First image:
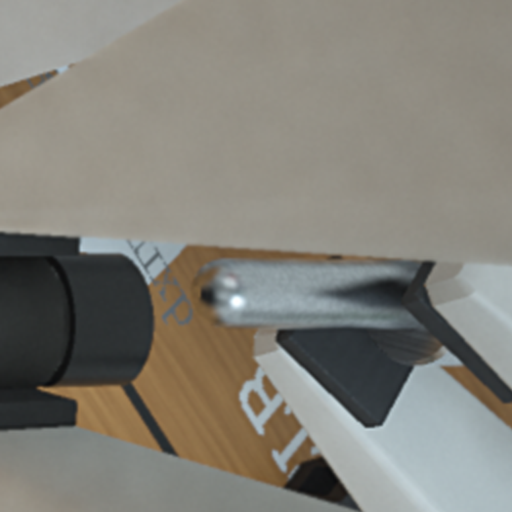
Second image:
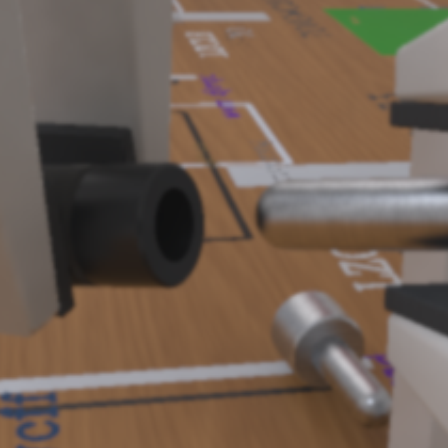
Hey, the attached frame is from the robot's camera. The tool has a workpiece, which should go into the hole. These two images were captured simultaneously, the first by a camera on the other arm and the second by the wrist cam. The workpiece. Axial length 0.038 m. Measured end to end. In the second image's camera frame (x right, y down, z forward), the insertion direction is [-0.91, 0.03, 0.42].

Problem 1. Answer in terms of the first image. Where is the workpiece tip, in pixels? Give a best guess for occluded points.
[196, 292]
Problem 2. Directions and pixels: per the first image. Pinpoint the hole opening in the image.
[119, 319]
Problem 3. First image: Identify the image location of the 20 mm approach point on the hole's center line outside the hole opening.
[292, 317]
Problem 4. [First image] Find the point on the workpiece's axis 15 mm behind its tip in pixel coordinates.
[323, 293]
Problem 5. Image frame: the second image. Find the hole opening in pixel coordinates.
[174, 224]
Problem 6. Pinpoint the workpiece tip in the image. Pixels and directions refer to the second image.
[259, 215]
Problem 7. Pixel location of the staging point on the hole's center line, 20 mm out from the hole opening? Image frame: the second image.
[349, 223]
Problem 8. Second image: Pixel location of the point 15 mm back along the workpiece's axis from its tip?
[393, 214]
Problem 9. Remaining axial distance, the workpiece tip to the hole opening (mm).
9 mm
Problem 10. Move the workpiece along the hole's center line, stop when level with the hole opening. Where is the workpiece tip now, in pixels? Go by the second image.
[186, 215]
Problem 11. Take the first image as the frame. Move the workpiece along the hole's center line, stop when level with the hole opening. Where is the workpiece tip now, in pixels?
[119, 293]
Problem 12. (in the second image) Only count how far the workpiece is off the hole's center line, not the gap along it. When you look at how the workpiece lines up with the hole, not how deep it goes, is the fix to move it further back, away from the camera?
No
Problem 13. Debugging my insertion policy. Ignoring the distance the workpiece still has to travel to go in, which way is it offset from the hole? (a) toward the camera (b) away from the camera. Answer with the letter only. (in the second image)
b
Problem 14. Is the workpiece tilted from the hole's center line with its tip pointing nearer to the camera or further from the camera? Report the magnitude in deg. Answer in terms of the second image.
further, 0.4 degrees
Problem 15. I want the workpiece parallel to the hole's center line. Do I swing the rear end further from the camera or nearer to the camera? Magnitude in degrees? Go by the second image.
further, 0.4 degrees
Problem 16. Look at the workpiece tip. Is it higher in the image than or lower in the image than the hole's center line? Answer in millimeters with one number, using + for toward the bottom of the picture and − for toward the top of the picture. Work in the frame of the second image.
-1
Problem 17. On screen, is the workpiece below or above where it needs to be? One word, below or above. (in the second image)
above
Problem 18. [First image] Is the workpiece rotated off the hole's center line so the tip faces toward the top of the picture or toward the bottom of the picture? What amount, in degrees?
up, 0.4 degrees
